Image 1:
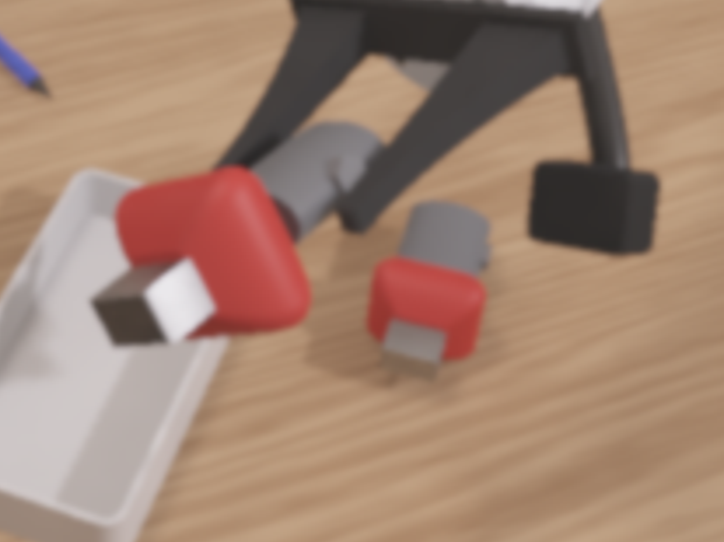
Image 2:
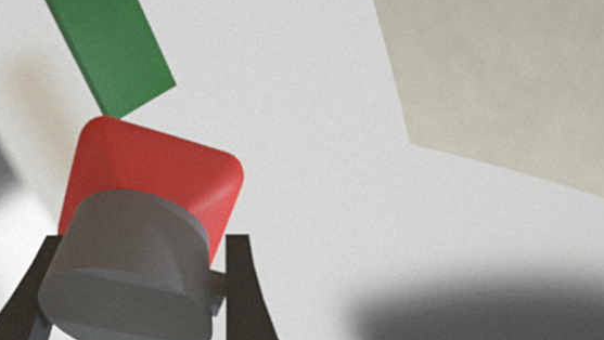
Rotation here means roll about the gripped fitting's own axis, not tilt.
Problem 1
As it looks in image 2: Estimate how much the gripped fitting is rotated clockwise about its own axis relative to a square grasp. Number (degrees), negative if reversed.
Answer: +19
